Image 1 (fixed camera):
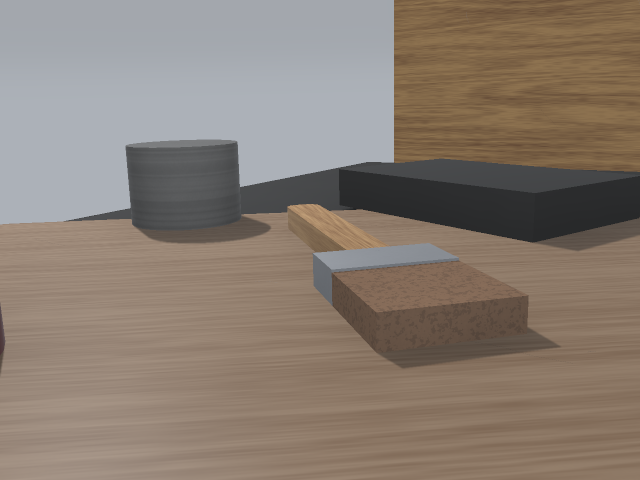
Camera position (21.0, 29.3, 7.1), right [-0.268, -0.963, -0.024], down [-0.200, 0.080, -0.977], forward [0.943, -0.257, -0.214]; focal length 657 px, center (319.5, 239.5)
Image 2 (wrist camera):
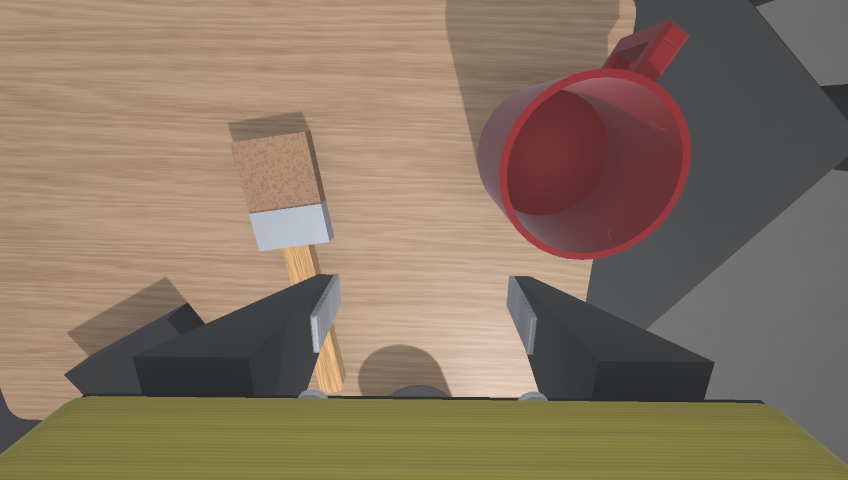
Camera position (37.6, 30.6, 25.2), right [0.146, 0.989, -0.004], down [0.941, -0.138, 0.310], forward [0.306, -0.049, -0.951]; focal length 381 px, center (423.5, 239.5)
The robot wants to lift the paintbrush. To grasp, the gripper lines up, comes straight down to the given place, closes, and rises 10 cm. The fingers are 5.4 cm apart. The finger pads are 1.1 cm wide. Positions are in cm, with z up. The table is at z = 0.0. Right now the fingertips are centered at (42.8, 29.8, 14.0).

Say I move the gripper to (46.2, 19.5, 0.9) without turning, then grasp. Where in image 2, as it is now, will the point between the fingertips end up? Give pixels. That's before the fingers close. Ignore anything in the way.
(283, 270)

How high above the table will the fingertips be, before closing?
0.9 cm

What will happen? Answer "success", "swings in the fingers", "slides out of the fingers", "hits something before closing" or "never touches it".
success

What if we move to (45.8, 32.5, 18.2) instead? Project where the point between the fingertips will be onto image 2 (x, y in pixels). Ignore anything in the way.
(551, 464)

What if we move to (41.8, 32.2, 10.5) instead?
(480, 219)

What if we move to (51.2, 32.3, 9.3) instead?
(497, 390)

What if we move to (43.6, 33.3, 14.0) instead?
(534, 295)
